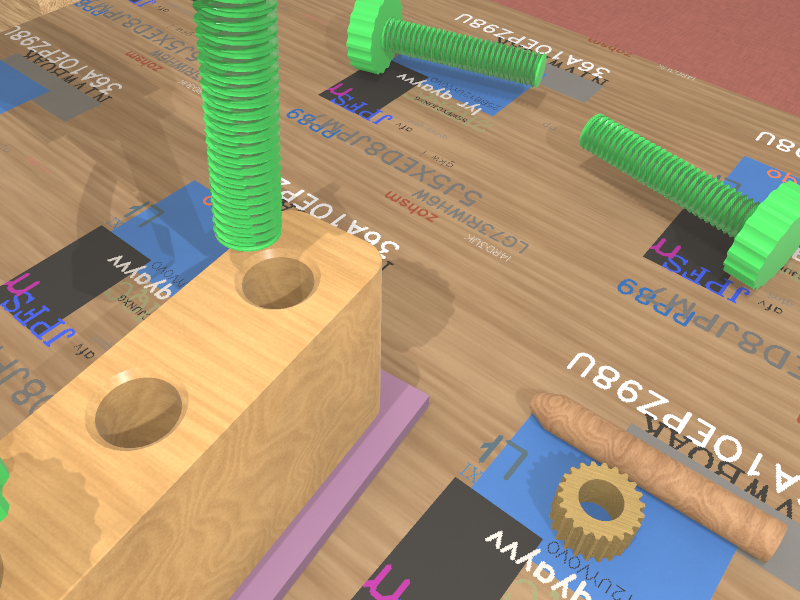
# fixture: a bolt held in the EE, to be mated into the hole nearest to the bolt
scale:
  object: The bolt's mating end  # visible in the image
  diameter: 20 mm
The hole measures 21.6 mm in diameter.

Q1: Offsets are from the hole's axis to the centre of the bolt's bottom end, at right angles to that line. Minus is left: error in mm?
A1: -6.5 mm

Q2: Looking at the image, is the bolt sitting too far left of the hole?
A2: Yes

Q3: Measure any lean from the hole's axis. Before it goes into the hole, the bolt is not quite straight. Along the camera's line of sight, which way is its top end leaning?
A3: Away from the camera

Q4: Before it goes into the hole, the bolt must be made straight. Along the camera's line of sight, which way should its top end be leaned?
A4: Toward the camera

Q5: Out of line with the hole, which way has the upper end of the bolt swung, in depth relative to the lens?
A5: Away from the lens

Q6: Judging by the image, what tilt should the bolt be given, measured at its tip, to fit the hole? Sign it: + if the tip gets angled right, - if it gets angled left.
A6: 4.8°

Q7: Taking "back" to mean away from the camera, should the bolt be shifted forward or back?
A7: forward

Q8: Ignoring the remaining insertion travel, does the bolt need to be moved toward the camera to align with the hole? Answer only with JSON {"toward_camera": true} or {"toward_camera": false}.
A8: {"toward_camera": true}

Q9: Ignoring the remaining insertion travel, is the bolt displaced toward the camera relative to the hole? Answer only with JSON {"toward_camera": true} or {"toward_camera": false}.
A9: {"toward_camera": false}
